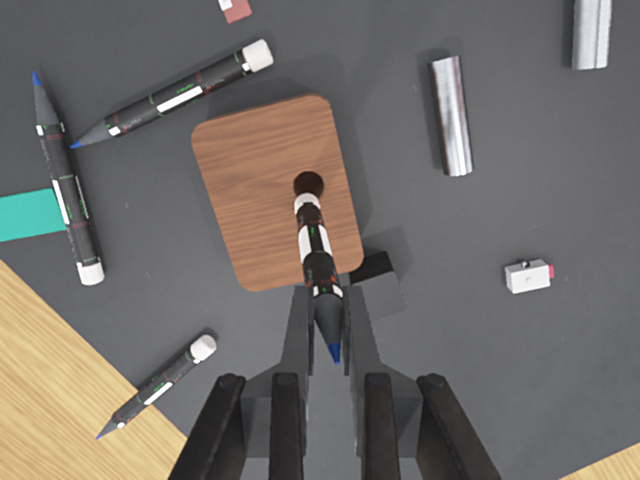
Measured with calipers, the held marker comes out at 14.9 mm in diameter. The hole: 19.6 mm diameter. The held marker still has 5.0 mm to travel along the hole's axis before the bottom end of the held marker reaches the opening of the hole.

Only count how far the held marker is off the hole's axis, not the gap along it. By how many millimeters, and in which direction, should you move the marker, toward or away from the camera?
10.1 mm toward the camera

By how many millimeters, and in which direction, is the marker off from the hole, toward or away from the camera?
10.1 mm away from the camera

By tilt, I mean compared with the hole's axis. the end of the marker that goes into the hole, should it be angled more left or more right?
right

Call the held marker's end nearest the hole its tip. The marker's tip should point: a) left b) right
b

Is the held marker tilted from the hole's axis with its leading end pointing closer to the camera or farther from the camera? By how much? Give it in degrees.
closer, 4°

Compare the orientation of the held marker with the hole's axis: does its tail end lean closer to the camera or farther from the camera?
farther
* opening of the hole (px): x=308, y=186
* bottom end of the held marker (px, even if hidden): x=306, y=204
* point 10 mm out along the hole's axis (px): x=308, y=190
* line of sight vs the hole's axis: 14°
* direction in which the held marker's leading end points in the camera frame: [-0.10, -0.43, 0.90]
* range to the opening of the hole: 28.1 cm
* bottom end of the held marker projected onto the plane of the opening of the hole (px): x=306, y=202
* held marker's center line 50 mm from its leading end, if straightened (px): x=304, y=232
